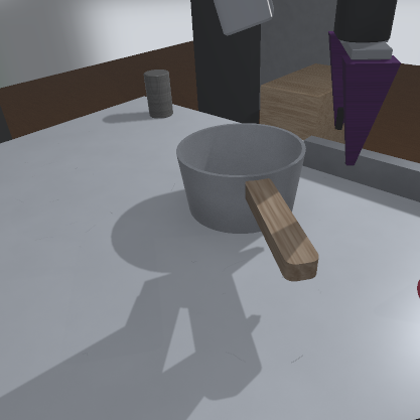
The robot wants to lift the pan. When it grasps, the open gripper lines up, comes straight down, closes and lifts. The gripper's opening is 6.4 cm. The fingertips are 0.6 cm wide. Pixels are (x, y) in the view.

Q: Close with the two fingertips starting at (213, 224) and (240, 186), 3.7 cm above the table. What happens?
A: It's held firmly, and lifts cleanly.
